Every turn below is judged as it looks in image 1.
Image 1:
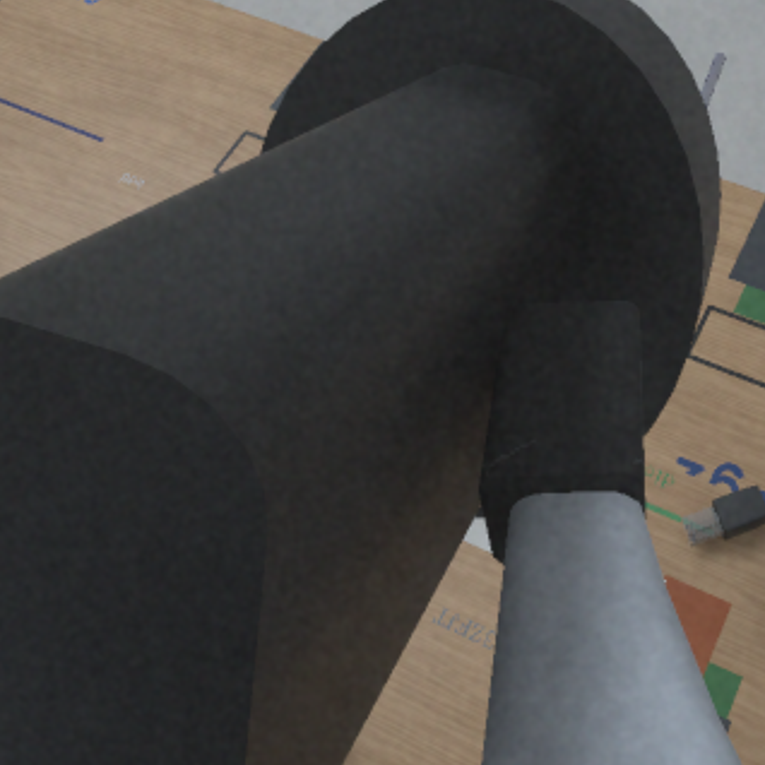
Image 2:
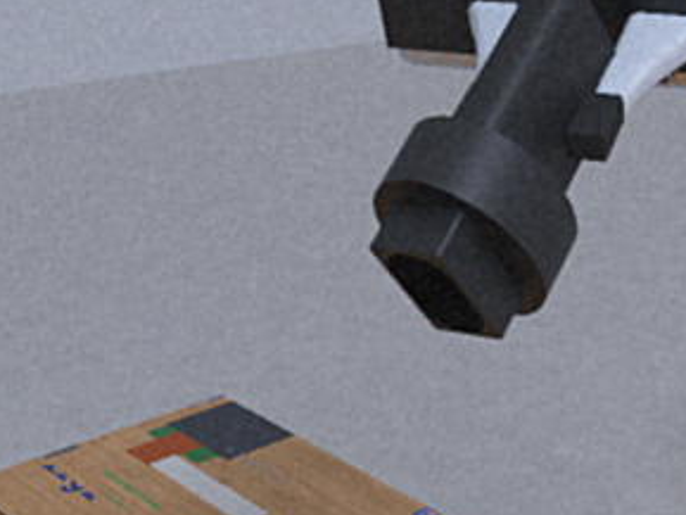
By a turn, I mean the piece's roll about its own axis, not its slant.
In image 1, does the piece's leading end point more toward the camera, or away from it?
Away
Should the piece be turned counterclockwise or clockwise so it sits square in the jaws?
Counterclockwise
